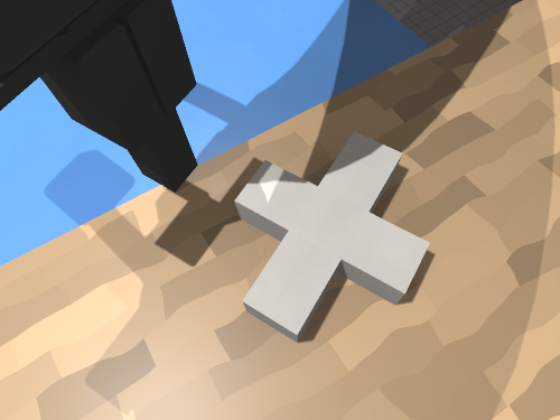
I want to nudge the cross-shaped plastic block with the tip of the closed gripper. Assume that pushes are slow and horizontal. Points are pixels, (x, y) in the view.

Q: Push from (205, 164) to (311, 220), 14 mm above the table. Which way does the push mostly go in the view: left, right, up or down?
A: right

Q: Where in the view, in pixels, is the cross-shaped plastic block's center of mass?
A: (327, 229)

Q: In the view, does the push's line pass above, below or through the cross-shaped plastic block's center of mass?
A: Through it

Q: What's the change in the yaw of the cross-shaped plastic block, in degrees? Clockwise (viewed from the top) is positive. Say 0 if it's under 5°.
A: 0
